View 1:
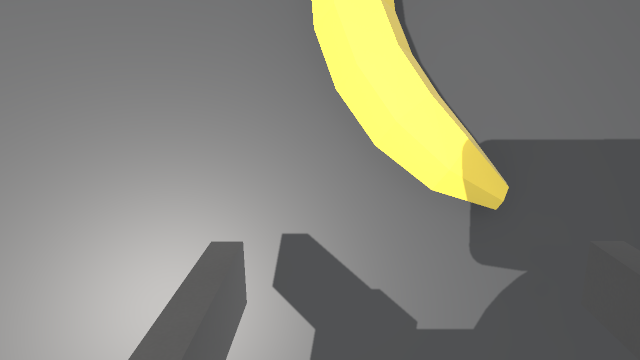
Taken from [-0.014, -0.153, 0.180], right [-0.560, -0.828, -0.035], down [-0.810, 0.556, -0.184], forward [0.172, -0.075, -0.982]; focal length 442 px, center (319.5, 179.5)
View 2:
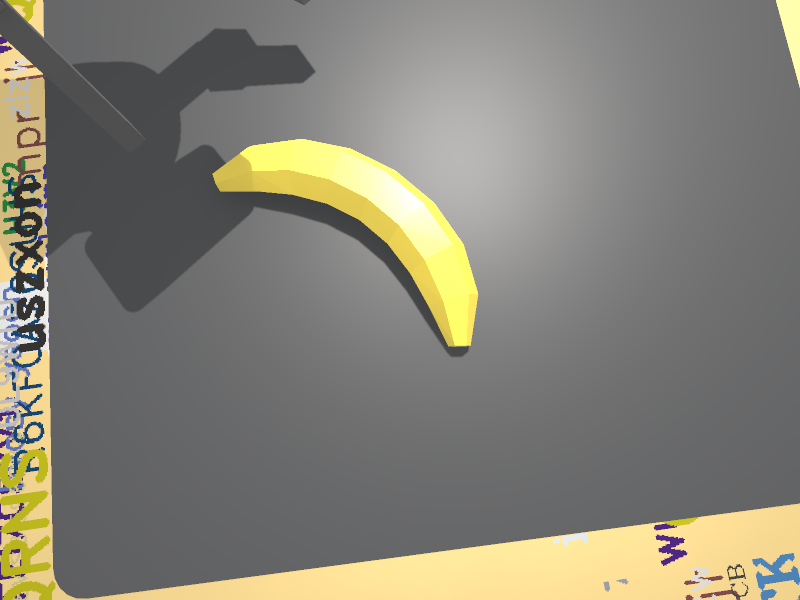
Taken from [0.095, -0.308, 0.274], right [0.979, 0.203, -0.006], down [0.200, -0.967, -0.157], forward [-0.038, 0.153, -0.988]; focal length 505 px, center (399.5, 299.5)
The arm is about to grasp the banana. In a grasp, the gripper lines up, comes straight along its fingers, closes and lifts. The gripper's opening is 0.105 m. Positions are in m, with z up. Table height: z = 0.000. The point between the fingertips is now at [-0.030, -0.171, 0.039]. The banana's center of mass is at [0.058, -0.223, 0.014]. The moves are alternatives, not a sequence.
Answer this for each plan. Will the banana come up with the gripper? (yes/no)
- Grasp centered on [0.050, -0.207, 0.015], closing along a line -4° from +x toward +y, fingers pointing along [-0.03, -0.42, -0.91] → no
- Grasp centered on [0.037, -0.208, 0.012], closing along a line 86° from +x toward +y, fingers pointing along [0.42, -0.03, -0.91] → yes
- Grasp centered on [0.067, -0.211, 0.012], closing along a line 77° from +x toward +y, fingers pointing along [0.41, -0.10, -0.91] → yes
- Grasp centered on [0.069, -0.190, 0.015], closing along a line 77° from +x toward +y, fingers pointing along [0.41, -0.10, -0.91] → yes
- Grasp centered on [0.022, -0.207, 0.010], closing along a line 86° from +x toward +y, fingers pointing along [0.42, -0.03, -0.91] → yes
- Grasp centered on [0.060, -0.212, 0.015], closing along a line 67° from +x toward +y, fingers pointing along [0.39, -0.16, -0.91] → yes
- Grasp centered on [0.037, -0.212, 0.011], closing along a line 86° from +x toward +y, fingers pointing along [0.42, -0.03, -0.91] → yes
